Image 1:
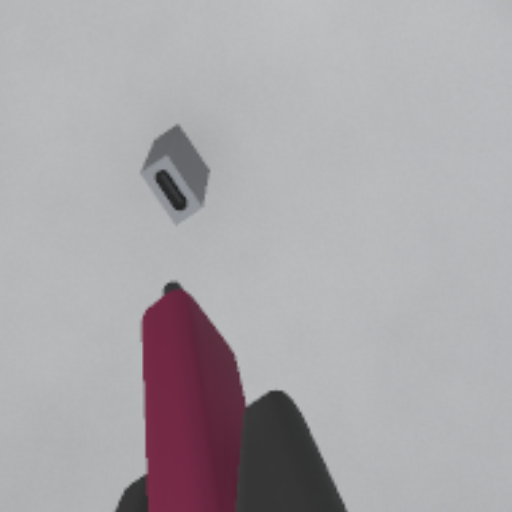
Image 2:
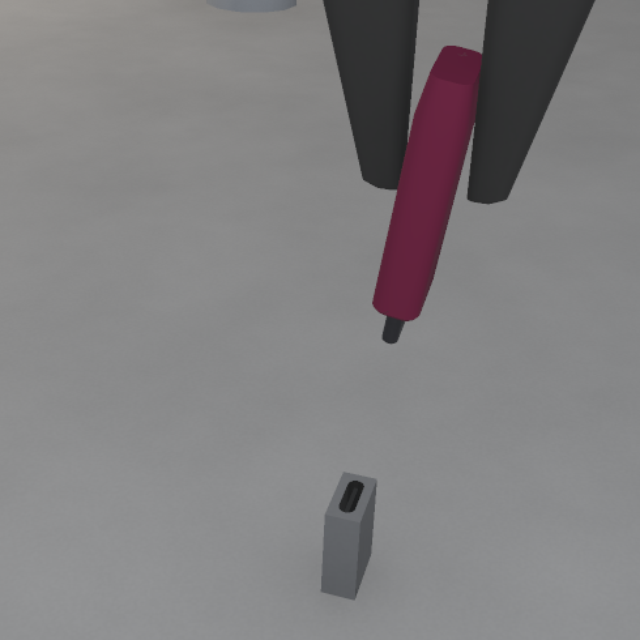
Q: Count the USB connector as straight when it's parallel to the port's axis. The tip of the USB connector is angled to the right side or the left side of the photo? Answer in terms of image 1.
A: It is angled to the left side.

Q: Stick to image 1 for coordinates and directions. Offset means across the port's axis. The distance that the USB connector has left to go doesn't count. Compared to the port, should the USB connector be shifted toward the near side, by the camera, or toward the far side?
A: Toward the far side, 1.9 mm.

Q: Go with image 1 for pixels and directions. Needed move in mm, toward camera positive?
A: -1.9 mm

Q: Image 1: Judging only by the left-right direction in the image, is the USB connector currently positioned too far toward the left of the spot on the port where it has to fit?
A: No

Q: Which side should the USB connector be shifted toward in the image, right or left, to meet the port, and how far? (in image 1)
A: Left, 6.4 mm
